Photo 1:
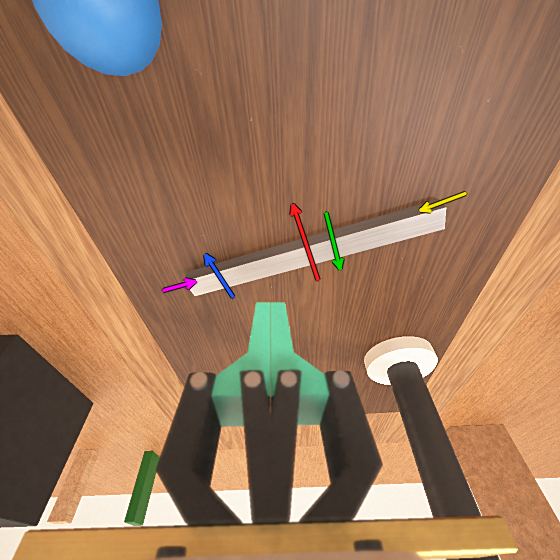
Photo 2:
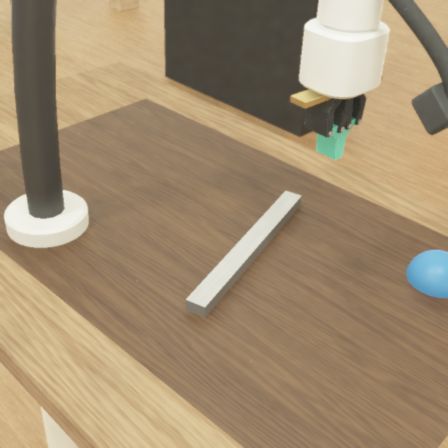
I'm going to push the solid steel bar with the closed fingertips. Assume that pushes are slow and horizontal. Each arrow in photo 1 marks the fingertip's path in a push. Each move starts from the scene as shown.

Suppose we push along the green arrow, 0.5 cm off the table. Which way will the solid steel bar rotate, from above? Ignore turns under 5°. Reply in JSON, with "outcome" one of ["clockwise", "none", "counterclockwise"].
{"outcome": "clockwise"}

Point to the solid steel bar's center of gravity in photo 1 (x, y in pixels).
(304, 252)

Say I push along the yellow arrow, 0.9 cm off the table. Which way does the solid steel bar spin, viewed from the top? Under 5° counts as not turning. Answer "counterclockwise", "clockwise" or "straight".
straight

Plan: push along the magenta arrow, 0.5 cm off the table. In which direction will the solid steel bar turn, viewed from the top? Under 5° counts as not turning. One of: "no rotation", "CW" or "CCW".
no rotation
